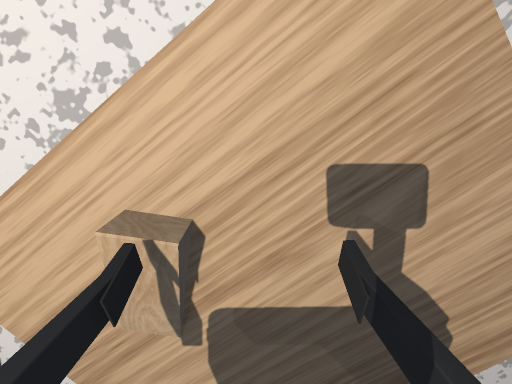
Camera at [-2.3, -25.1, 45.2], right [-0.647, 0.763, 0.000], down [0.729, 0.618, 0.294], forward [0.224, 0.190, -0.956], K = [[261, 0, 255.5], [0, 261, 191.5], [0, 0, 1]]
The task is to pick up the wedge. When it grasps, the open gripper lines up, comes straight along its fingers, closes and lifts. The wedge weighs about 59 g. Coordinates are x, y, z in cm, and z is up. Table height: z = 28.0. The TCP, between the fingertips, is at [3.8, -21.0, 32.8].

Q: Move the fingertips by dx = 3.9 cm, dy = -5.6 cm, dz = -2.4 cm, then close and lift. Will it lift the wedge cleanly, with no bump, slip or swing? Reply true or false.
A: true

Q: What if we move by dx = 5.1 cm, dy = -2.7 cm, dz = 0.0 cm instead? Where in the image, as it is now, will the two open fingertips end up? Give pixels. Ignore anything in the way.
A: [48, 289] and [240, 287]

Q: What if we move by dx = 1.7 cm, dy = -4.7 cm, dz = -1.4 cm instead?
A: [64, 215] and [253, 212]

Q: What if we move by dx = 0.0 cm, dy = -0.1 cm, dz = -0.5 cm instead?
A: [141, 249] and [336, 247]

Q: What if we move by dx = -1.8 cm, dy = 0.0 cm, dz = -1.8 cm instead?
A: [169, 218] and [352, 216]

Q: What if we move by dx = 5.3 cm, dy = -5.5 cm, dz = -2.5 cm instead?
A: [37, 241] and [207, 239]

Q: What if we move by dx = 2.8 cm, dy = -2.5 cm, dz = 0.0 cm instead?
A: [72, 265] and [270, 262]

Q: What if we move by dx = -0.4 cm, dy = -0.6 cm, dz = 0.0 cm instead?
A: [133, 243] and [337, 241]

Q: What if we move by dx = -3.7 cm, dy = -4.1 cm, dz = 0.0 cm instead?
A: [109, 153] and [336, 150]
